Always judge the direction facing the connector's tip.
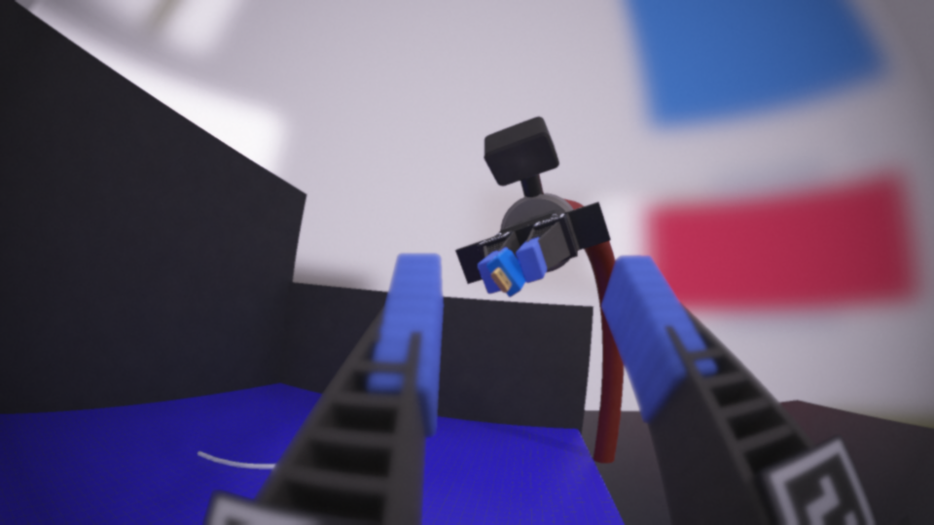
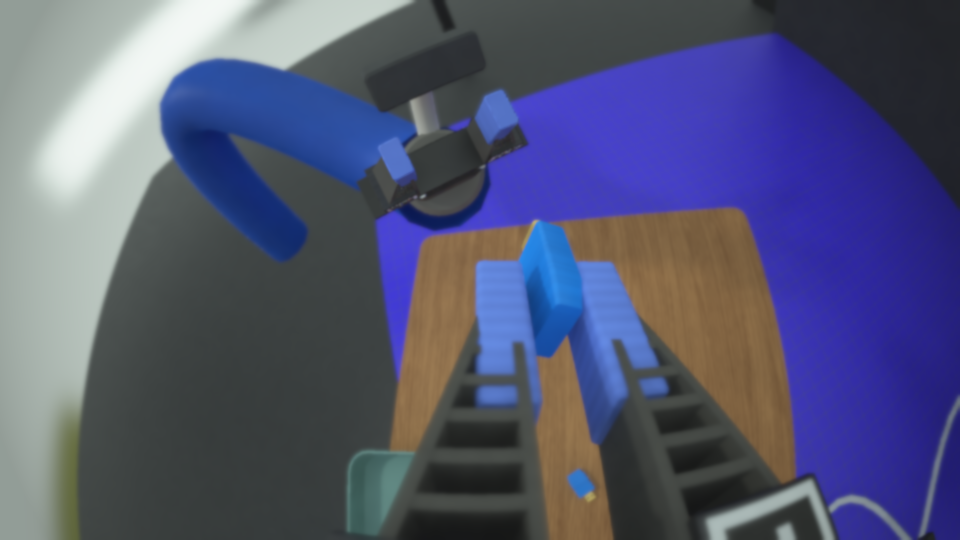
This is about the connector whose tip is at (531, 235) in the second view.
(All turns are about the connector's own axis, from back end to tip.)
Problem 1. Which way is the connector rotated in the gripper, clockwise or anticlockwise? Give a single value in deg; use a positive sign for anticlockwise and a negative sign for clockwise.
+17.1
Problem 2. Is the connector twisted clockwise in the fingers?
No
